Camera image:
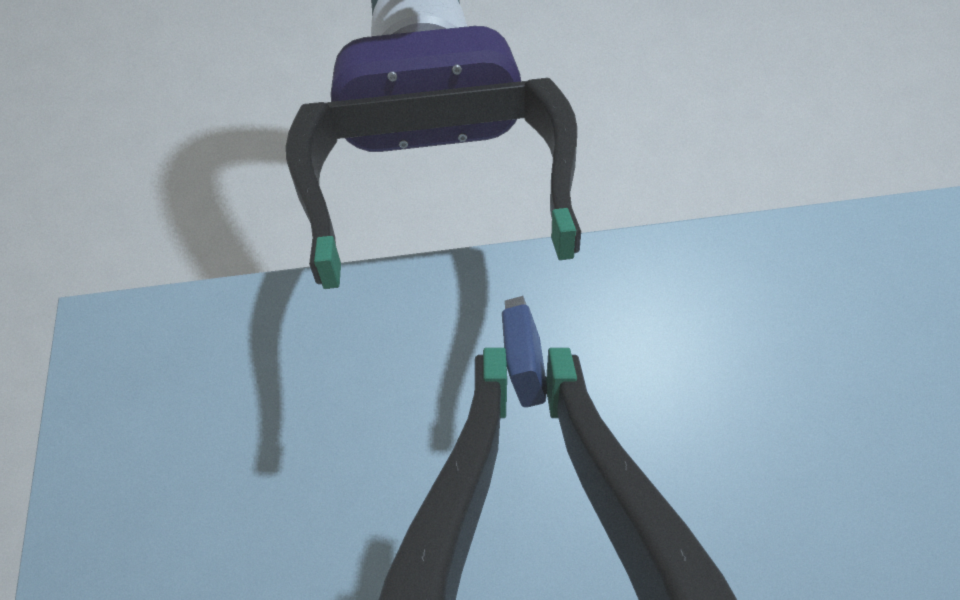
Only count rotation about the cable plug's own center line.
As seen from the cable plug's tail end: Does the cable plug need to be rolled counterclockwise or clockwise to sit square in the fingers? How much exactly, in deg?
18° clockwise
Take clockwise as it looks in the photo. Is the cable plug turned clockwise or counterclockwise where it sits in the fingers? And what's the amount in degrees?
18° counterclockwise
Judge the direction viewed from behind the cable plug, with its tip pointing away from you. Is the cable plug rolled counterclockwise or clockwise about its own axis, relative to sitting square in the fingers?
Counterclockwise
